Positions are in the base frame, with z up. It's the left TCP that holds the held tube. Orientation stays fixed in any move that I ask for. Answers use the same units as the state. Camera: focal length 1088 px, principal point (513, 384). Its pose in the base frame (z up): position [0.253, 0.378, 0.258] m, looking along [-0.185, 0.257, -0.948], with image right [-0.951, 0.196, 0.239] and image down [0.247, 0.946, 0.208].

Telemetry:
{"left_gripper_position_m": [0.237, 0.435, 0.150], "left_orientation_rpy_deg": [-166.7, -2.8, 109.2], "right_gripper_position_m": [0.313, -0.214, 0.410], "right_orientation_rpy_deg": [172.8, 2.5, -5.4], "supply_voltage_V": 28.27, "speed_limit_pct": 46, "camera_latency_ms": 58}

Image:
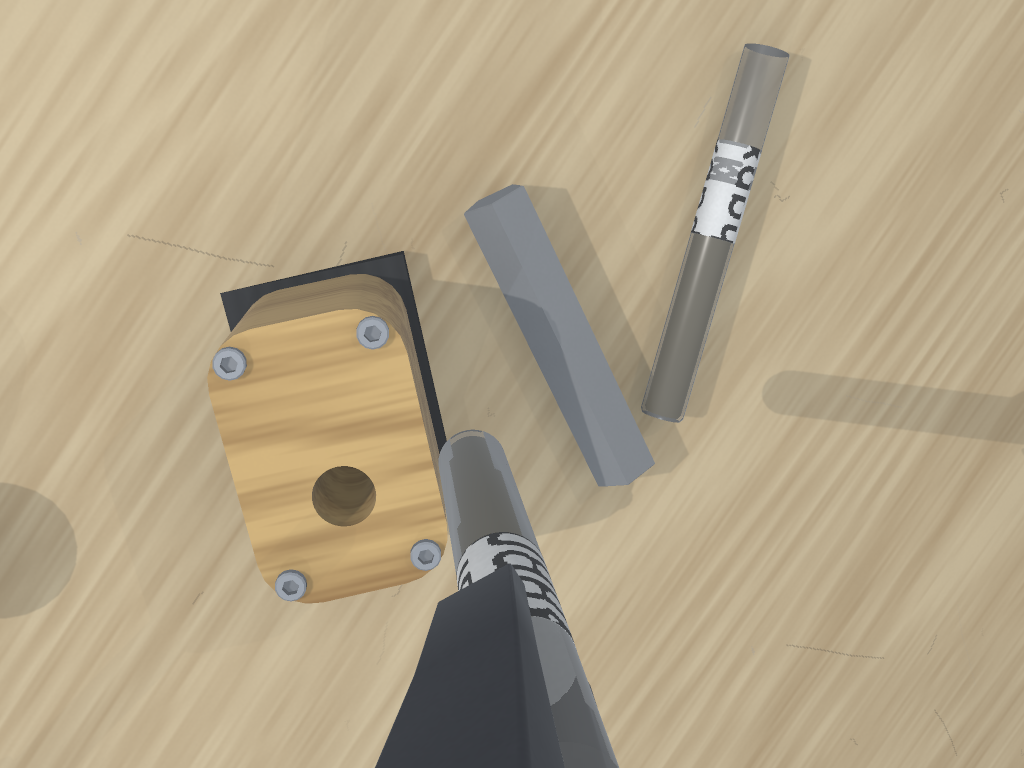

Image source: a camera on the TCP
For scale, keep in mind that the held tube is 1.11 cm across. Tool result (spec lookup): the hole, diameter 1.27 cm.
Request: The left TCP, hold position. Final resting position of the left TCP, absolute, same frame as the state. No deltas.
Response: [0.237, 0.435, 0.150]
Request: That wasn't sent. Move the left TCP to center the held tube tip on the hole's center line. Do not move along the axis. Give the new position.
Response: [0.263, 0.448, 0.146]
